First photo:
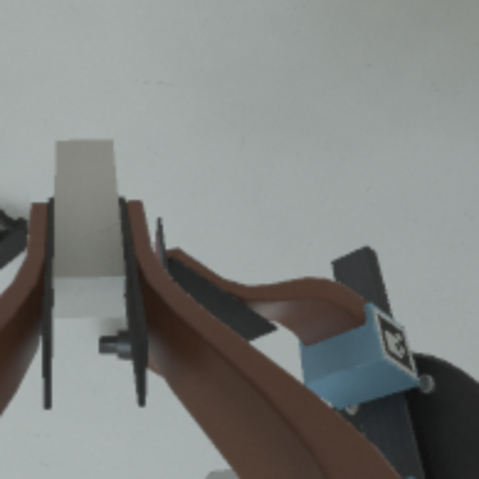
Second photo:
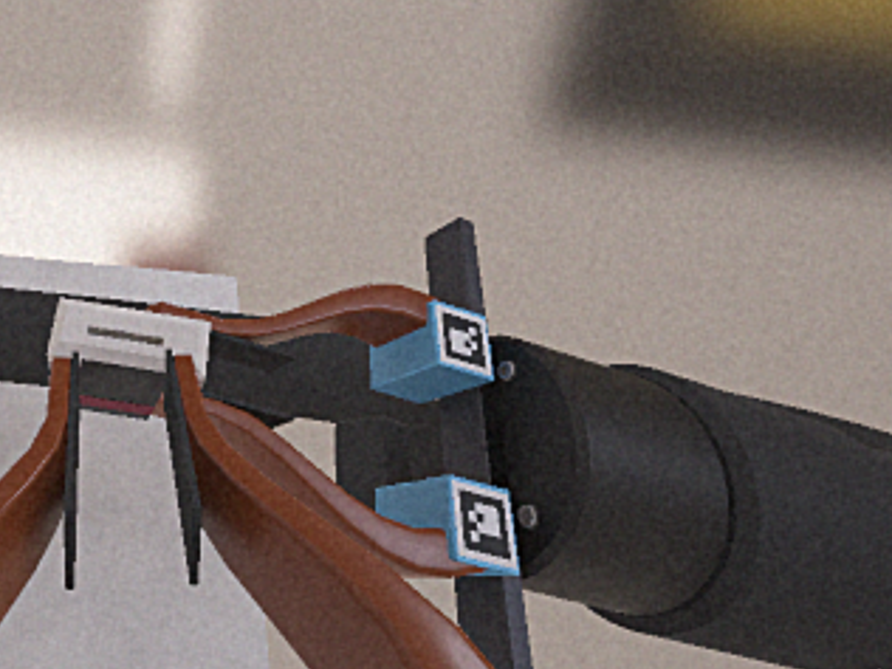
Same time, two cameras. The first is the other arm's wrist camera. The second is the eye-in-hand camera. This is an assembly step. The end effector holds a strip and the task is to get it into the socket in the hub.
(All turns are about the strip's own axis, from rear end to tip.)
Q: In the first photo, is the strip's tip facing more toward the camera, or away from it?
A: Toward

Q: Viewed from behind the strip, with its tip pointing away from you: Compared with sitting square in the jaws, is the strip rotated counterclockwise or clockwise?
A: Clockwise

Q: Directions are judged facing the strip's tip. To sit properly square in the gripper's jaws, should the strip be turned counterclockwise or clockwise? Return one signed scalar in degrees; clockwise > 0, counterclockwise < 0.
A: +9

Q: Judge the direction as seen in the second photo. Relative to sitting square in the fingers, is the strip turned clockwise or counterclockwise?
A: Clockwise
